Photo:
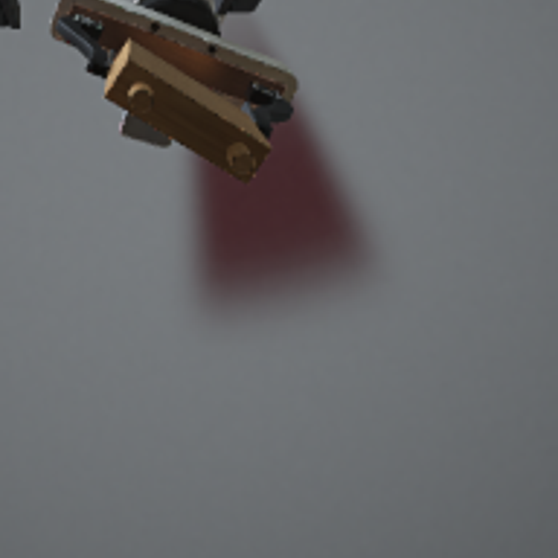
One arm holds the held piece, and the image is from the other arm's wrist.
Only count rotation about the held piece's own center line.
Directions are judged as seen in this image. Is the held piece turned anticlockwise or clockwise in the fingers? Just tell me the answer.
clockwise

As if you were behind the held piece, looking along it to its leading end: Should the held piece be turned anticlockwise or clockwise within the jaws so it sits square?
clockwise

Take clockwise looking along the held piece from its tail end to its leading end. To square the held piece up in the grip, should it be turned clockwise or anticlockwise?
clockwise
